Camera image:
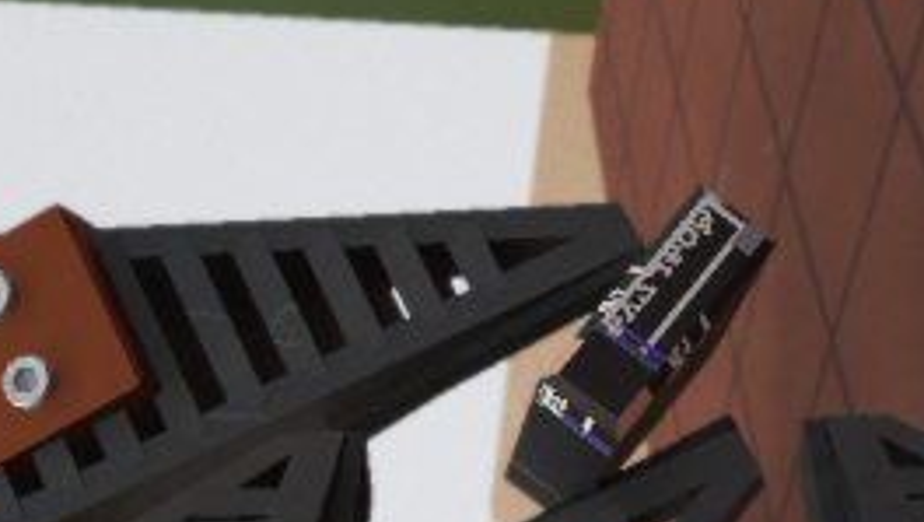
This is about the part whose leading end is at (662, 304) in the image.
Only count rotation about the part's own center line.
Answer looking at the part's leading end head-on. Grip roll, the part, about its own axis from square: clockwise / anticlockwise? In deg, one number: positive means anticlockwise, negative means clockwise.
27
